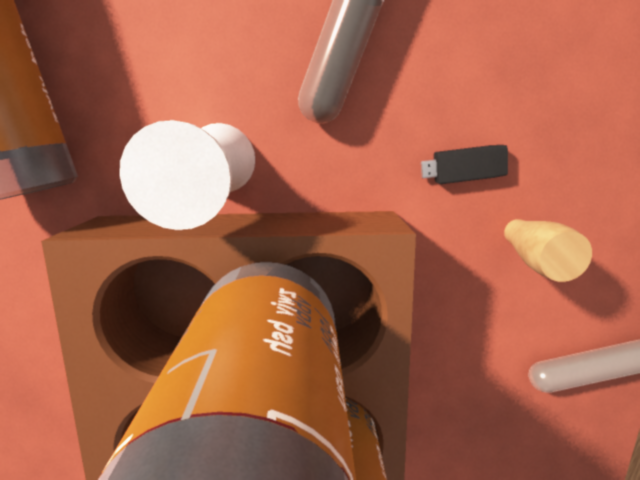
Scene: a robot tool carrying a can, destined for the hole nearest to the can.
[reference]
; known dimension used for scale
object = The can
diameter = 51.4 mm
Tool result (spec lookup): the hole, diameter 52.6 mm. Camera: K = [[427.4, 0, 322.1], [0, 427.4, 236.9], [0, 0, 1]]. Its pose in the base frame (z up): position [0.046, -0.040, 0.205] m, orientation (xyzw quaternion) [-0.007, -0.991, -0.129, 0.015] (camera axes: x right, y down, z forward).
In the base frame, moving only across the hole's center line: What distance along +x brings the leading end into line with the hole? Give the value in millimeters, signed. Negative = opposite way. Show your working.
Move right ≈ 19.7 mm, along [-1.00, 0.09, 0.00]
Move to the far side ≈ 0.3 mm, along [0.09, 1.00, 0.00]
x: 19.7 × -1.0 + 0.3 × 0.09 = -19.7 mm
Answer: -19.7
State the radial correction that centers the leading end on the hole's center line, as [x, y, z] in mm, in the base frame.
[-19.6, 2.1, 0.0]
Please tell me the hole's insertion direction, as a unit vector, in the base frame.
[0.00, 0.00, -1.00]
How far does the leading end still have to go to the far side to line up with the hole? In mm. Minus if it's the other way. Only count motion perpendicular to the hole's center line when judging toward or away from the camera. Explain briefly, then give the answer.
Leading end at [268, 323], hole at [318, 319]
Gap along the axis ≈ 7.2 mm
Pushed straight in, it lands at [269, 315]
Its miss has a component of 0.6 px to the near side
Scale that way ≈ 2.26 px/mm
Offset = 0.6 / 2.26 = 0.3 mm
Answer: 0.3
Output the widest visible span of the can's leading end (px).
122 px
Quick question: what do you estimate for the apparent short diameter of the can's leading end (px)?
111 px
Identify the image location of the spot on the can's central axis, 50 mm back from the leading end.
[251, 405]
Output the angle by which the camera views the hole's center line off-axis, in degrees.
26°
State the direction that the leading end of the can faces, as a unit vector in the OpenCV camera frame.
[-0.03, -0.26, 0.97]
